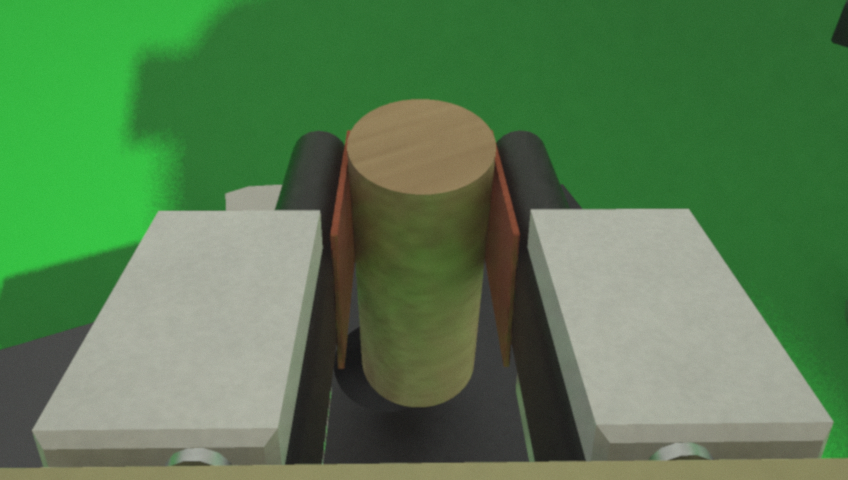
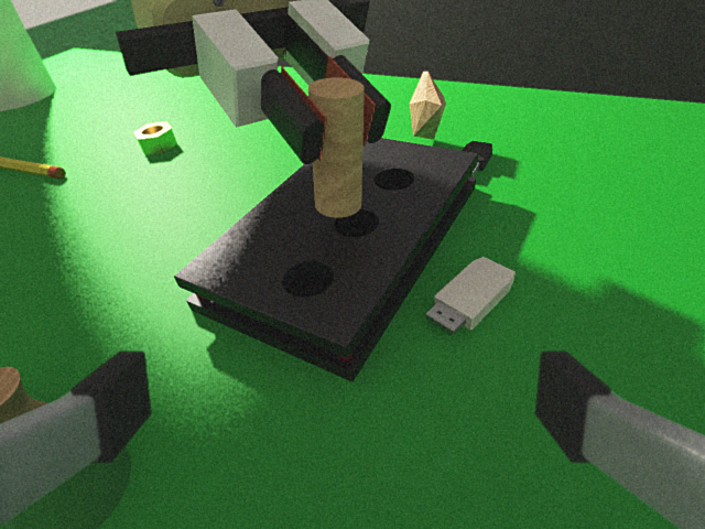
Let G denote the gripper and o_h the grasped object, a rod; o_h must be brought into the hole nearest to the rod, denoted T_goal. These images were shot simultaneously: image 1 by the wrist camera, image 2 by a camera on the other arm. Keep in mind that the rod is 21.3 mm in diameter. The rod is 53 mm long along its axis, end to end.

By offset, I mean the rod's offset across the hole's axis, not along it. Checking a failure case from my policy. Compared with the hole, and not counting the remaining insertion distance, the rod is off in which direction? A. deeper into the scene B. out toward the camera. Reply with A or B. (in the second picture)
A
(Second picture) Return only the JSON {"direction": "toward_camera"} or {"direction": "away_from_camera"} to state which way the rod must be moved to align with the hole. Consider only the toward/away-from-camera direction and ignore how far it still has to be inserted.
{"direction": "toward_camera"}
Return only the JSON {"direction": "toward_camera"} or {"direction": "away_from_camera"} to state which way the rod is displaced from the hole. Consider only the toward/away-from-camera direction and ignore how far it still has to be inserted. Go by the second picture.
{"direction": "away_from_camera"}
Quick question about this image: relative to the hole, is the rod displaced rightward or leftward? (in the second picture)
It's displaced leftward.
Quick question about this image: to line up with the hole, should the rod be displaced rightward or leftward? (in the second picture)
It should be displaced rightward.
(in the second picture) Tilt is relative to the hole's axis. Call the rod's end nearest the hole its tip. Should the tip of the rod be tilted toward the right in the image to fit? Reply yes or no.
yes
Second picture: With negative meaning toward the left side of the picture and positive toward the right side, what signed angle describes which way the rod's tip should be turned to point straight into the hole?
+6°
